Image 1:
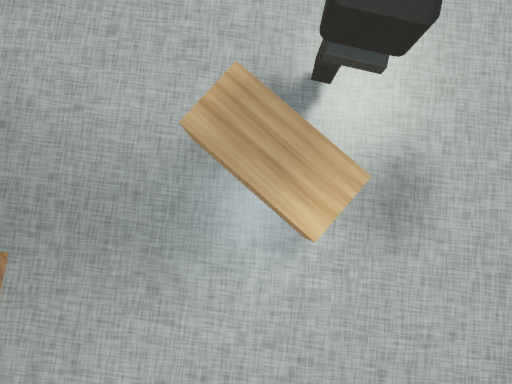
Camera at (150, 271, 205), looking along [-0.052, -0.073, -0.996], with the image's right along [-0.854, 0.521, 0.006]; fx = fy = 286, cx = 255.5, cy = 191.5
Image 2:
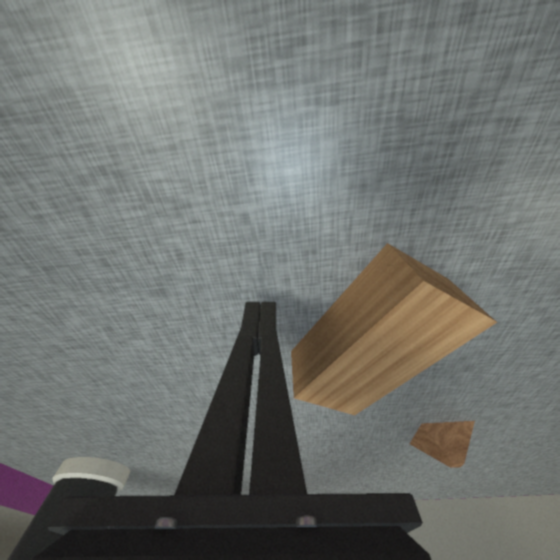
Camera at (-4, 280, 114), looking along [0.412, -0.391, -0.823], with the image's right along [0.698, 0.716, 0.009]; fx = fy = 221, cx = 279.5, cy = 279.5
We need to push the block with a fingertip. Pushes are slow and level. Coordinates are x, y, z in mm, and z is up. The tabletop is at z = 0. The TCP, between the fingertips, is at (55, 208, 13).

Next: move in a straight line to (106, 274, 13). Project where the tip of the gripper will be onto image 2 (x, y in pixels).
(402, 297)

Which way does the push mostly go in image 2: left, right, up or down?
right

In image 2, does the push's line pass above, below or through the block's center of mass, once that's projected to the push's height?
Above it

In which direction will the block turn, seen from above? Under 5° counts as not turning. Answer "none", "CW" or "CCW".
CW

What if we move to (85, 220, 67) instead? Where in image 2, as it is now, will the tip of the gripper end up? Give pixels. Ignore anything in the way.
(323, 415)

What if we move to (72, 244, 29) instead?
(331, 312)

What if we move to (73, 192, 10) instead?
(265, 333)
